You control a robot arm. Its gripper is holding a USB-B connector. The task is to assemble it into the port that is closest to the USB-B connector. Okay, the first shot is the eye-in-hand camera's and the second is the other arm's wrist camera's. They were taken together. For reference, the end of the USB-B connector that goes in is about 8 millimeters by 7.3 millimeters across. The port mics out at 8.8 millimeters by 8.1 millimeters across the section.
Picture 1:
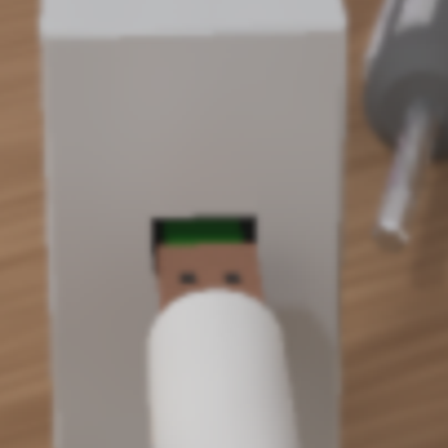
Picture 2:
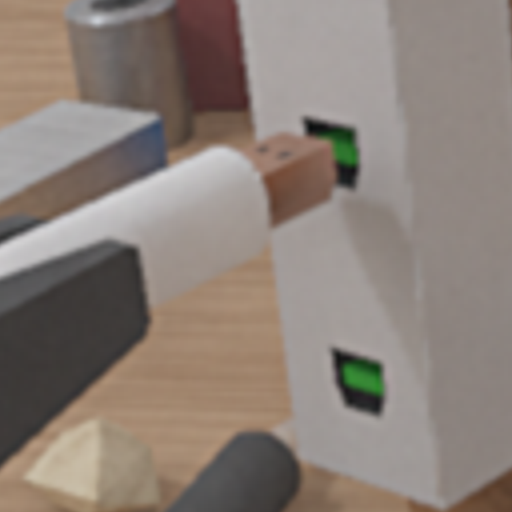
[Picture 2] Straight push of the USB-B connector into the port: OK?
Yes. It's lined up and straight, so push it straight in.
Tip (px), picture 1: [206, 282]
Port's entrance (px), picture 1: [204, 258]
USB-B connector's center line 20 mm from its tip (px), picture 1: [221, 417]
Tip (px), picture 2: [311, 165]
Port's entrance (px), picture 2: [332, 154]
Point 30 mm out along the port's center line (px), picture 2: [144, 244]
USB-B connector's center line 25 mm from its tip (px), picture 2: [153, 241]
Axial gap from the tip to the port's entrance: 3.6 mm
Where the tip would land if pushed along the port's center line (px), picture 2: [332, 155]
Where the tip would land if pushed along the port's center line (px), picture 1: [204, 260]
